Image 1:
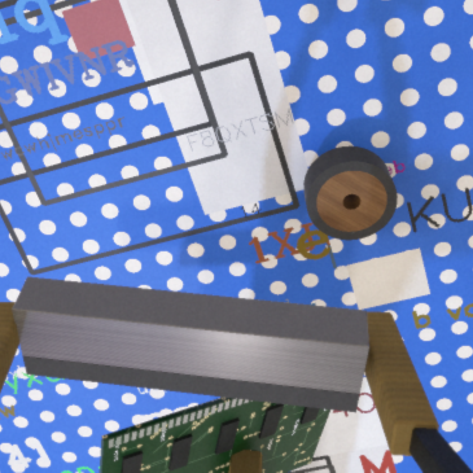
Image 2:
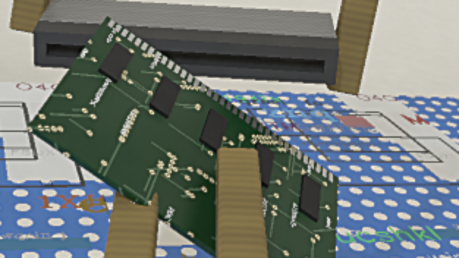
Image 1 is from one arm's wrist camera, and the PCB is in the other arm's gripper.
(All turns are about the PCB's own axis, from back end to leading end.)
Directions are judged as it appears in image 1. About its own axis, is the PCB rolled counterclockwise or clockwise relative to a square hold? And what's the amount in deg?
Counterclockwise, 32°
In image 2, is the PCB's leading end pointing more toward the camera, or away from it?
Away
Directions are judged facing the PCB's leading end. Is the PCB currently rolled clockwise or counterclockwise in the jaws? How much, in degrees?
Counterclockwise, 32°
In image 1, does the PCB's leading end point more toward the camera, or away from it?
Toward
